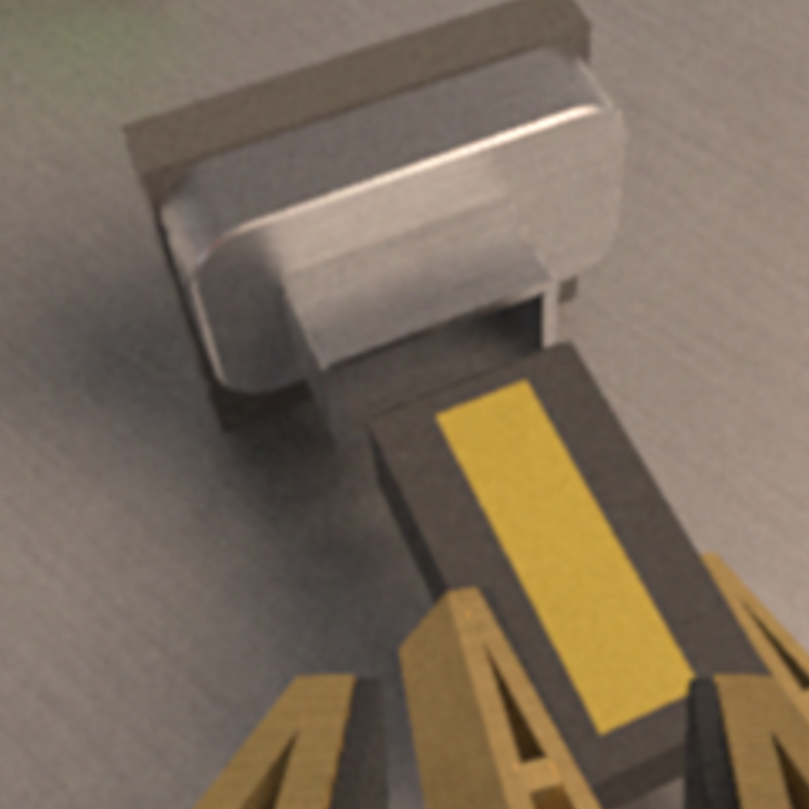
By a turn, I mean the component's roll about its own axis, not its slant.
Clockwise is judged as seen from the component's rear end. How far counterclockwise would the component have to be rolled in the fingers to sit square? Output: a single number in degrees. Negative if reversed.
-32

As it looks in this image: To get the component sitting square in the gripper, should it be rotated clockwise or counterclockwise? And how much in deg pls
Clockwise, 32°
